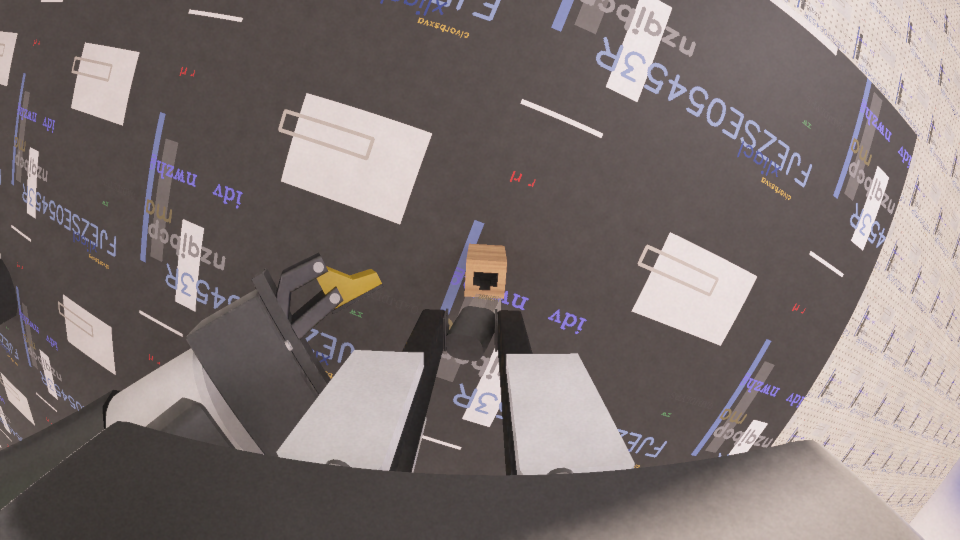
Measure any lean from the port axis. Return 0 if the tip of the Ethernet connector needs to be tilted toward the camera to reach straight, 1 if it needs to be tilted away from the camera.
1
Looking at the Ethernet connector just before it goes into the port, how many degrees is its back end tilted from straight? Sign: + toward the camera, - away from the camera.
-10°
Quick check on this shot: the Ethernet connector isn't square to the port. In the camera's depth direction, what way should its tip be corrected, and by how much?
Away from the camera, 10°
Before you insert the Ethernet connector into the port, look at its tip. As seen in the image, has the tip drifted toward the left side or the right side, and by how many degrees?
The right side, 16 degrees
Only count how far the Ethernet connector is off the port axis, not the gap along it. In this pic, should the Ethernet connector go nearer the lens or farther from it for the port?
Nearer
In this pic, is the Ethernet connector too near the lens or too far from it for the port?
Too far
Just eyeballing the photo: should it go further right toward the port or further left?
It should go further left.
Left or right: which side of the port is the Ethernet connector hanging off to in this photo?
right
